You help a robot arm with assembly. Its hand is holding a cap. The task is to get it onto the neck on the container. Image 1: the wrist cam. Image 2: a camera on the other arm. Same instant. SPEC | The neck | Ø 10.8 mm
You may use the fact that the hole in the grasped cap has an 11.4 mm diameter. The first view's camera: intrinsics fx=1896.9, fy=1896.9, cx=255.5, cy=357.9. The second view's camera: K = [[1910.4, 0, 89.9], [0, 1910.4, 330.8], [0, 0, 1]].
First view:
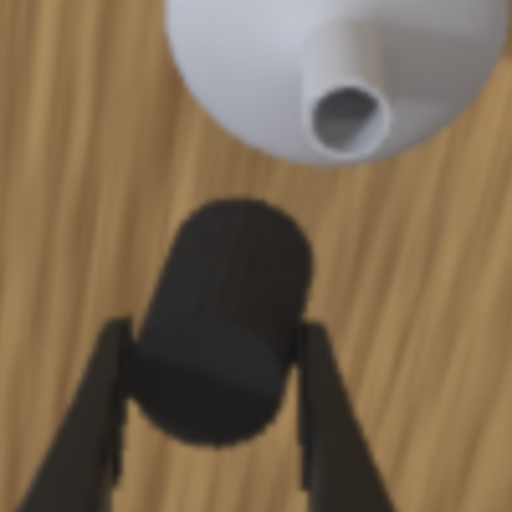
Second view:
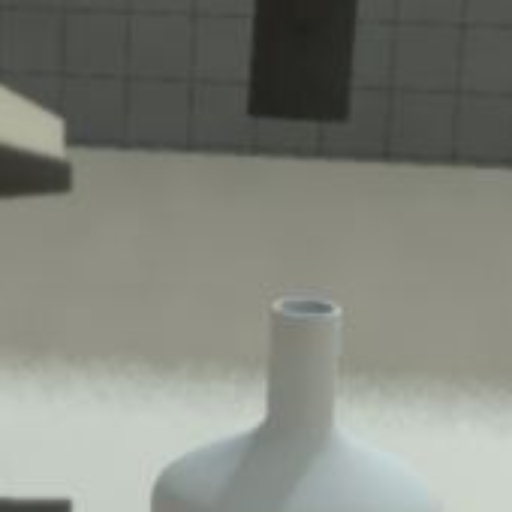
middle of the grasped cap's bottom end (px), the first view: (242, 261)
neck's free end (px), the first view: (347, 120)
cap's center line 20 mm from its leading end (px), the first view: (212, 358)
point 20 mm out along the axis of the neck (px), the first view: (354, 201)
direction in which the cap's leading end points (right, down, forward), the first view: [0.15, -0.54, 0.83]
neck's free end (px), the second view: (305, 307)
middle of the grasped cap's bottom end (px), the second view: (297, 118)
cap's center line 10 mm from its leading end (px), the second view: (302, 55)
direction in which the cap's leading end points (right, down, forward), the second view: [-0.06, 0.99, 0.14]
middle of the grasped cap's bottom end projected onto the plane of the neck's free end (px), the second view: (288, 285)
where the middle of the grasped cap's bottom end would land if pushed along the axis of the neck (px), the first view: (244, 145)

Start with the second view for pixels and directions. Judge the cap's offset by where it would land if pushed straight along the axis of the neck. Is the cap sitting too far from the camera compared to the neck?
Yes

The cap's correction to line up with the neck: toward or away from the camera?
Toward

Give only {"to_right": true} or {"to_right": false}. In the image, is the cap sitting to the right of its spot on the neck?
{"to_right": false}

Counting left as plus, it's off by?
3 mm

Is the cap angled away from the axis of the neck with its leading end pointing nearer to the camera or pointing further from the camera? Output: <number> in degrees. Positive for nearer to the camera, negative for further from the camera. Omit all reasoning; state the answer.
+8

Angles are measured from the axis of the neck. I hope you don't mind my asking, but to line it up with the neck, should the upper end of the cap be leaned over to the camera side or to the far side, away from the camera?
Camera side

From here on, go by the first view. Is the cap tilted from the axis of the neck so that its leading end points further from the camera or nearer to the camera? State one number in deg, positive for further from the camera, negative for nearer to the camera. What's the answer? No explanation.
+1

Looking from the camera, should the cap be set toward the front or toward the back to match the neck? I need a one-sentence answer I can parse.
It should be set toward the front.

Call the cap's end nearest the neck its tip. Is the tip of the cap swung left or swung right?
It's swung right.

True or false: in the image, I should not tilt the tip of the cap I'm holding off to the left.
False
